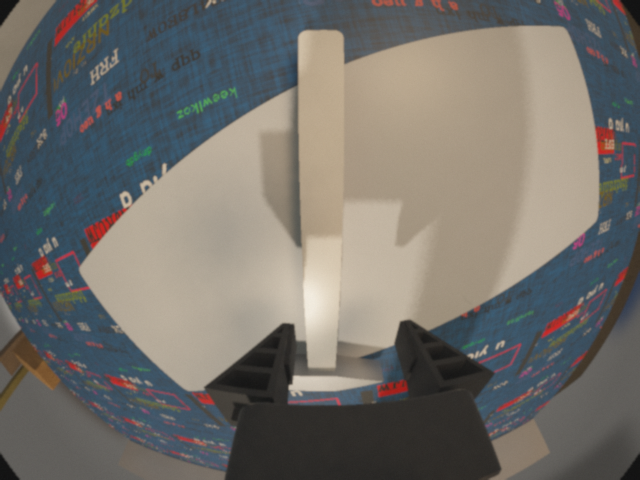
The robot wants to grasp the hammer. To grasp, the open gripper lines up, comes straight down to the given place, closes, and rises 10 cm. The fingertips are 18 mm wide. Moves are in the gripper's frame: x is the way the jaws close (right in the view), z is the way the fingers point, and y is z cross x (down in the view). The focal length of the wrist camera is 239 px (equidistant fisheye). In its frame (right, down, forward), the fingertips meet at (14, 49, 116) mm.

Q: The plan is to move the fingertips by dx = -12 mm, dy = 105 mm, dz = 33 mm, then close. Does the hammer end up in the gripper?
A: No
